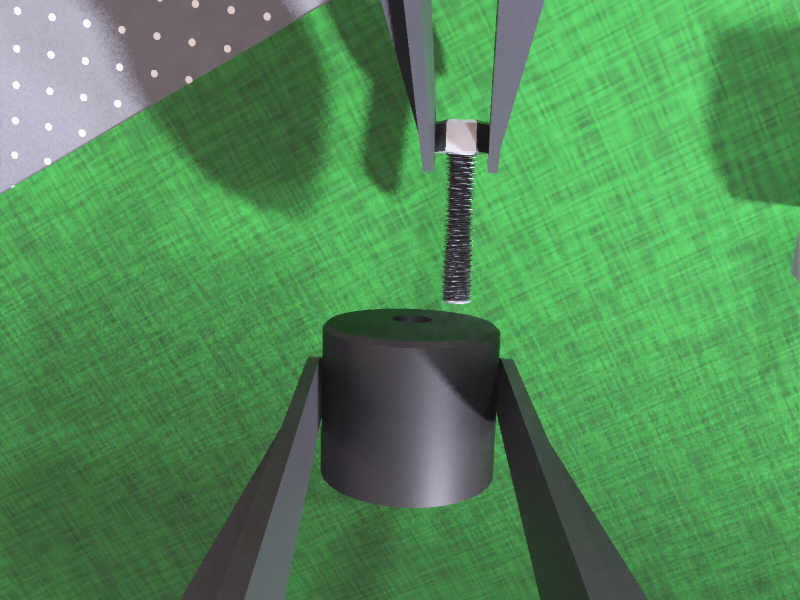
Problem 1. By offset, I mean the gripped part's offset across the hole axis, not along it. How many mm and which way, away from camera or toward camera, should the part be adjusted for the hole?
25.3 mm toward the camera.

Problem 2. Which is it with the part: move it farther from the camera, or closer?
Move it closer to the camera, 25.3 mm.

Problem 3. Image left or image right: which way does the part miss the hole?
Image right
